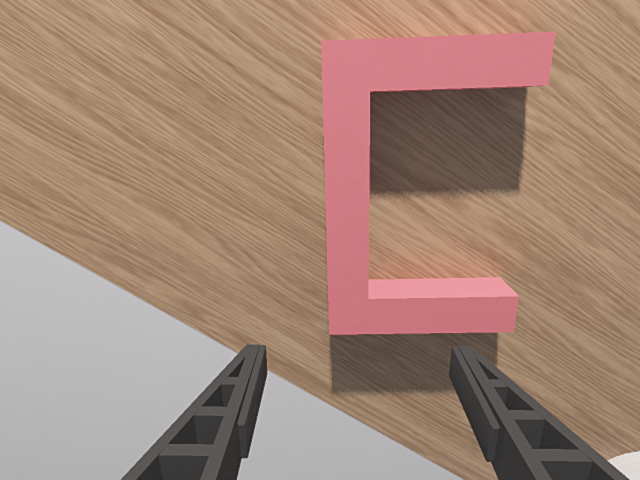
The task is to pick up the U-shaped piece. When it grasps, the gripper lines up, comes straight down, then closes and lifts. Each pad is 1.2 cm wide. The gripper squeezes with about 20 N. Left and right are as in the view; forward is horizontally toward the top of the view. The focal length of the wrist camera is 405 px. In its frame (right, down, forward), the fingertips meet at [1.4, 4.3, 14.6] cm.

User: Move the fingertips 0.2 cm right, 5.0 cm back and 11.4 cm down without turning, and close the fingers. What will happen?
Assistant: A finger hits the U-shaped piece on the way in.

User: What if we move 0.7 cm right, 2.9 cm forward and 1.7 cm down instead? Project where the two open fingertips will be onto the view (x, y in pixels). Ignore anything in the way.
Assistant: [289, 268] and [465, 268]

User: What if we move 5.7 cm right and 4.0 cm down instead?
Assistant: [404, 308] and [552, 309]
